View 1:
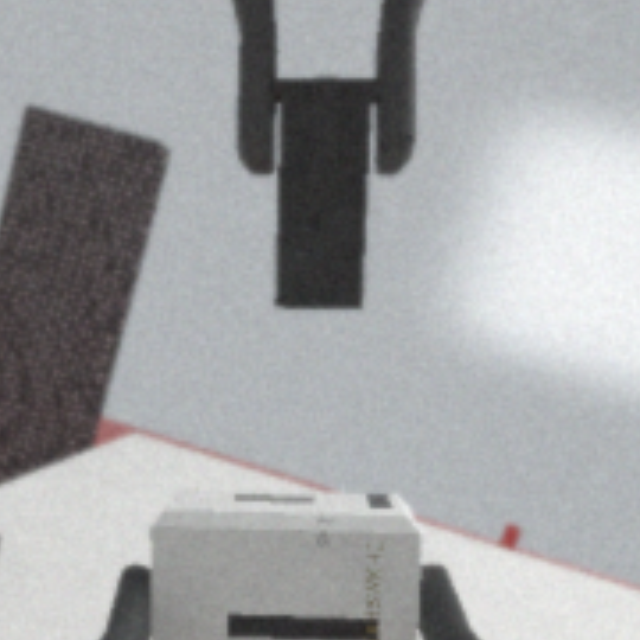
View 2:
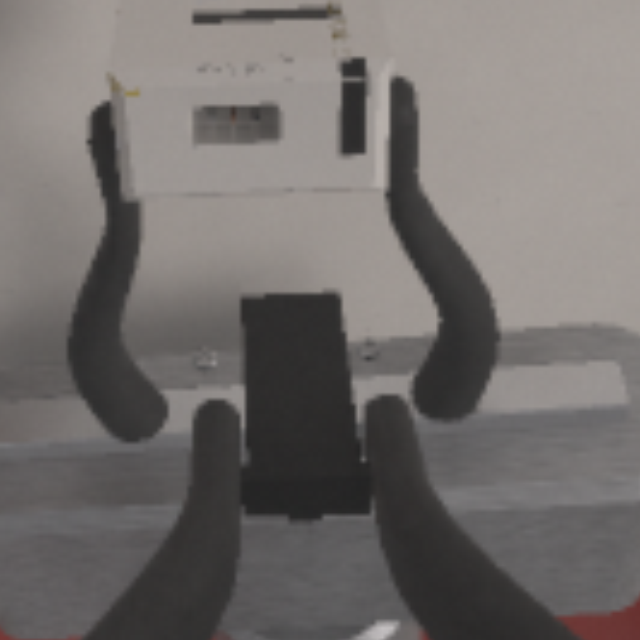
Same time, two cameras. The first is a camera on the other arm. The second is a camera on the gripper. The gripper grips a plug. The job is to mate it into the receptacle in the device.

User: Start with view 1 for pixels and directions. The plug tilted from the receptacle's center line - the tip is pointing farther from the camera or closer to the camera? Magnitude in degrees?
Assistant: Farther, 2.1°
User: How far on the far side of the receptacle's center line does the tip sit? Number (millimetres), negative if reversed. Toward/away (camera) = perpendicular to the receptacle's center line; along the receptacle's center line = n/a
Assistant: -9
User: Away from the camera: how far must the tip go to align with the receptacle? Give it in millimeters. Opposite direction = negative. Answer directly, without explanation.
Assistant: 9
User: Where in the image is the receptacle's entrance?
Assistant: (272, 498)
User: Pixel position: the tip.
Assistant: (318, 309)
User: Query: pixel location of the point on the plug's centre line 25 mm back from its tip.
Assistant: (325, 119)
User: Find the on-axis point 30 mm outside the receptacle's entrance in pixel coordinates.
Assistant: (276, 299)
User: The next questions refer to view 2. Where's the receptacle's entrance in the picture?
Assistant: (234, 125)
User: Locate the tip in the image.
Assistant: (290, 309)
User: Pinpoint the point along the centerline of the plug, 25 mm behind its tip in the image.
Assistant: (303, 464)
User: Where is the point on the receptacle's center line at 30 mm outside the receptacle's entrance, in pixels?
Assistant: (236, 257)
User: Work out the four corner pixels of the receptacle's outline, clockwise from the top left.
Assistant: (187, 107), (280, 103), (280, 142), (189, 145)
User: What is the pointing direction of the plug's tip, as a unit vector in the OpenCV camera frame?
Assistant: [0.00, -0.63, 0.78]
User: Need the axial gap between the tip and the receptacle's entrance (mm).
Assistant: 28 mm
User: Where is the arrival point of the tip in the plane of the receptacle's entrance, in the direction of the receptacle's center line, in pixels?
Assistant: (281, 180)
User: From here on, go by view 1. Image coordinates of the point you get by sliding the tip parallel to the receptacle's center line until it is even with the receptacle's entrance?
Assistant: (314, 511)
